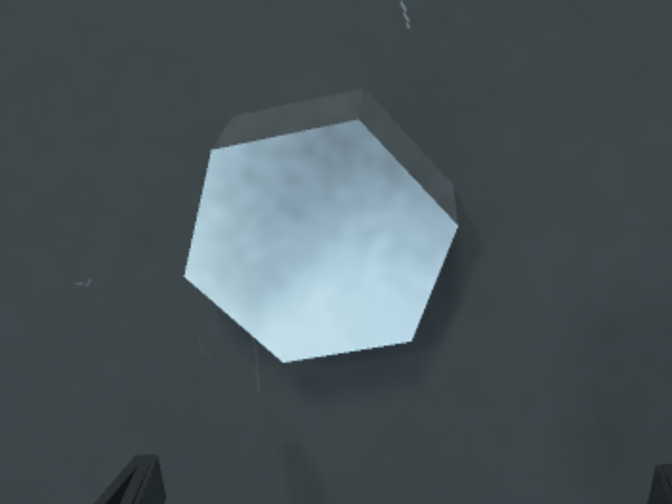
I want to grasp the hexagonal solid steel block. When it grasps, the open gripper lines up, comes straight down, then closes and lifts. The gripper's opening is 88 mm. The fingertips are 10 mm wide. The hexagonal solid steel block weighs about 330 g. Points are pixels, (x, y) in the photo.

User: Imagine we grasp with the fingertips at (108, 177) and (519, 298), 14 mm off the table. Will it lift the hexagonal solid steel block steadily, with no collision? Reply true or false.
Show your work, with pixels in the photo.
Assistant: Way in: clear.
The fingers overlap it by 7 mm from their tips.
Width at the pads: 48 mm
Once gripped, the pads press on it head-on.
Weight: about 330 g
Center of mass: (322, 229), 1 mm horizontally from the middle of where it's gripped
The pads can hold that.
Answer: true
